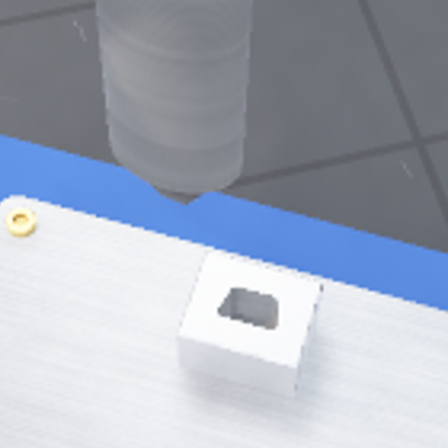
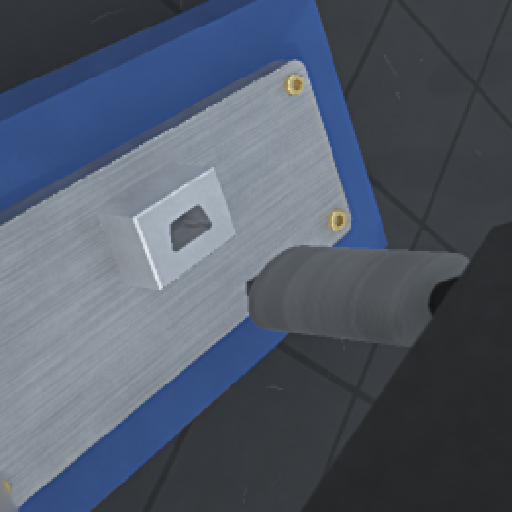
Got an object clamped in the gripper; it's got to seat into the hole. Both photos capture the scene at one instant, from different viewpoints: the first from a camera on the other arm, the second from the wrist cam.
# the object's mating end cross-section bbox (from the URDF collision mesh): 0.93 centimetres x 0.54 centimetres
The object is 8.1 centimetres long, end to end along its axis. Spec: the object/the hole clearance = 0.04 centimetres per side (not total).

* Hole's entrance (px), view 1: (251, 307)
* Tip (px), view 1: (176, 194)
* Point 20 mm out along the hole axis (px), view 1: (254, 239)
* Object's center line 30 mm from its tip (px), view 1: (173, 25)
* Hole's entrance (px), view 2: (189, 226)
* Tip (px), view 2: (254, 283)
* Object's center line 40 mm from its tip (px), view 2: (430, 298)
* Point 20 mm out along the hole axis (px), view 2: (257, 235)
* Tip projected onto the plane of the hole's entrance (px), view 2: (149, 266)
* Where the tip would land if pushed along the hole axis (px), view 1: (183, 301)
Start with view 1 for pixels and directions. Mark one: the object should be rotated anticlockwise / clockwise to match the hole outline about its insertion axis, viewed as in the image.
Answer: anticlockwise
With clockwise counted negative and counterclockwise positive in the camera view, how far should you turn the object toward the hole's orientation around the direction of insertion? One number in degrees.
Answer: +7°
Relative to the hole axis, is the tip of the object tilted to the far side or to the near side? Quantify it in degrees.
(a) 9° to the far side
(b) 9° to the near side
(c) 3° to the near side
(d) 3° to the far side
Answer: c
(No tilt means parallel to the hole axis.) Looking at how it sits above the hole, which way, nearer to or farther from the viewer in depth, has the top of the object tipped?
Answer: Away from the viewer
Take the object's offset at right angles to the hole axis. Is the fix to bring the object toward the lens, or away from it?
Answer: Toward the lens, 1.0 mm.
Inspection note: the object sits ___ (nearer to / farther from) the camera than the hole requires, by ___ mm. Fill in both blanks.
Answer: Farther from, 1.0 mm
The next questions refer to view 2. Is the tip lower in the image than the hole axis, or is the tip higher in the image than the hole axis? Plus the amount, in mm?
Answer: Lower, 8.3 mm
